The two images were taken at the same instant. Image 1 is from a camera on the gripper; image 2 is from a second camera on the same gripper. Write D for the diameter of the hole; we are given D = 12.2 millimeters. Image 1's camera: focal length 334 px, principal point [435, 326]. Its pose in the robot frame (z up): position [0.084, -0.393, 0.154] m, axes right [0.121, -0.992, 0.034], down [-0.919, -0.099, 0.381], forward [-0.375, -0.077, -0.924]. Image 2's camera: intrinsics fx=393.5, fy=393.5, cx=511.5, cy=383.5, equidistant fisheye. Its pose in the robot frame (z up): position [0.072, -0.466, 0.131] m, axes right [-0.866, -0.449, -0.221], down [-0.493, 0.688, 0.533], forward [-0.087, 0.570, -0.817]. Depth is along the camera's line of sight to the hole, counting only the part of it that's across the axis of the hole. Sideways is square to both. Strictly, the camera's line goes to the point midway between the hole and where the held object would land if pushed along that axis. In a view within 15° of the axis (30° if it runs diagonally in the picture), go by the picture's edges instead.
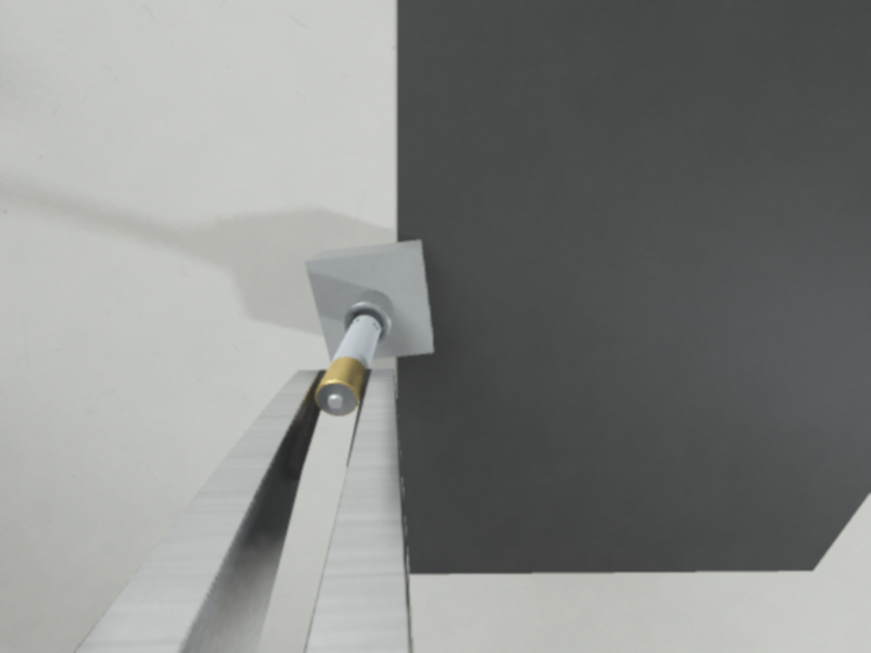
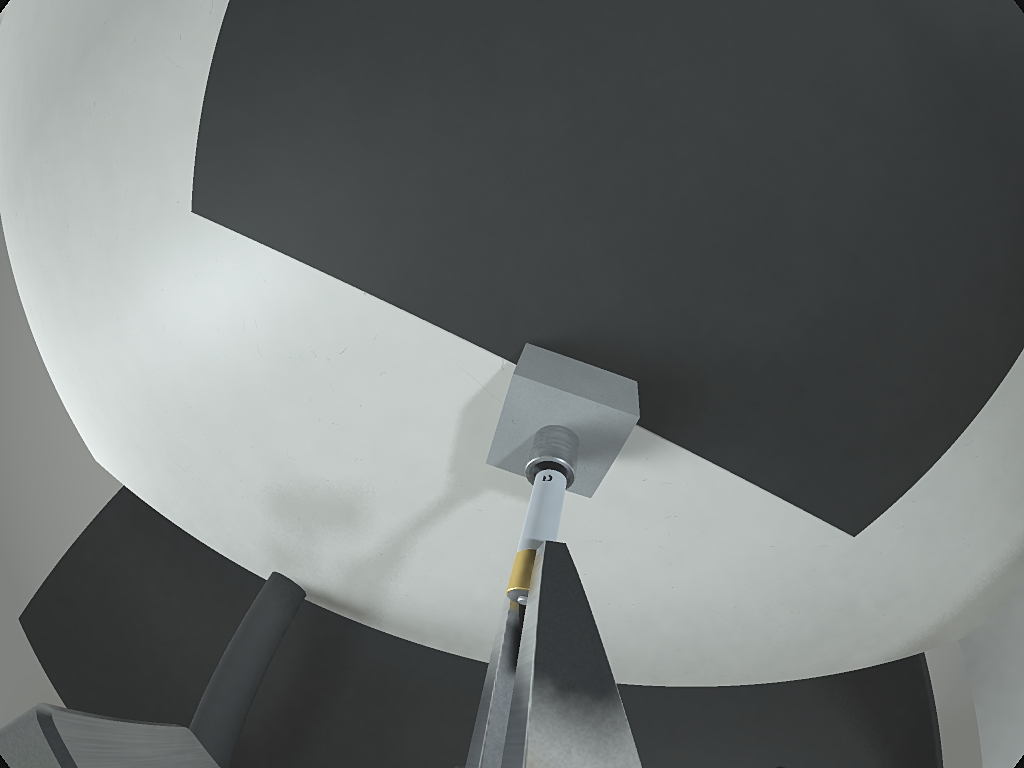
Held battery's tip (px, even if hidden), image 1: [365, 328]
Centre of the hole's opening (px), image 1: [366, 325]
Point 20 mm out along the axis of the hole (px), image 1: [356, 349]
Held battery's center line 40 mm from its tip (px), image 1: [340, 390]
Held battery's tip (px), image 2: [551, 479]
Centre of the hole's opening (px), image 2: [549, 475]
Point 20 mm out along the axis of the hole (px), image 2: [539, 522]
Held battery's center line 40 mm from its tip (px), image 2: [528, 585]
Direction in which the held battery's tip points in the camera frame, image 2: [0.22, -0.54, 0.81]
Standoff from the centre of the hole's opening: 0.1 cm
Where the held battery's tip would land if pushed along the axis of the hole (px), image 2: [551, 477]
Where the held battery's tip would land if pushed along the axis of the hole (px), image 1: [366, 327]
